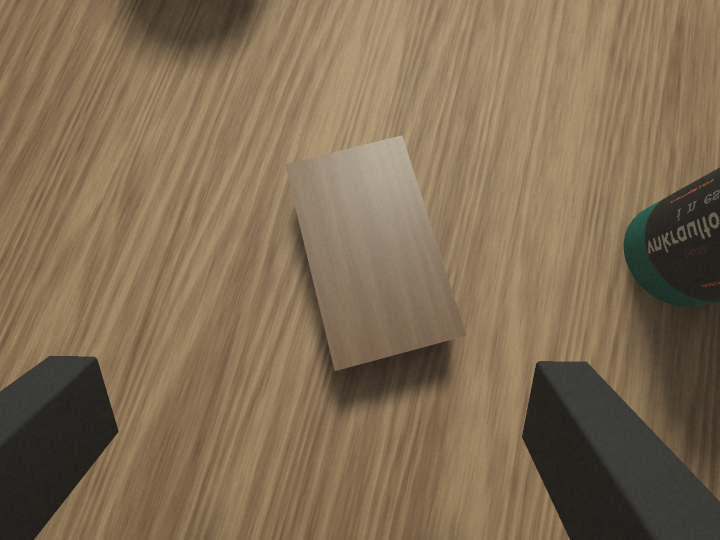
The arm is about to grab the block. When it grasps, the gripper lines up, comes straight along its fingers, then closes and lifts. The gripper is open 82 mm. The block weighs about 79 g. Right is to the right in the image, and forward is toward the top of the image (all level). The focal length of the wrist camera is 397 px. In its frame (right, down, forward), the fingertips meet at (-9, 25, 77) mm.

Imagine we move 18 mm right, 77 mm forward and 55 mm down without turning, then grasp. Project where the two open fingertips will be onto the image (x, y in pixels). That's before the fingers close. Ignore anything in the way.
(277, 171) and (497, 171)

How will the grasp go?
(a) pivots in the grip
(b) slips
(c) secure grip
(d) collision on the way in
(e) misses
e

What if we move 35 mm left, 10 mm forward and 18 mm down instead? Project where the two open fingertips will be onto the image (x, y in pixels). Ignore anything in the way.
(18, 347) and (348, 350)

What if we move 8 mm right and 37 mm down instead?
(218, 385) and (505, 389)
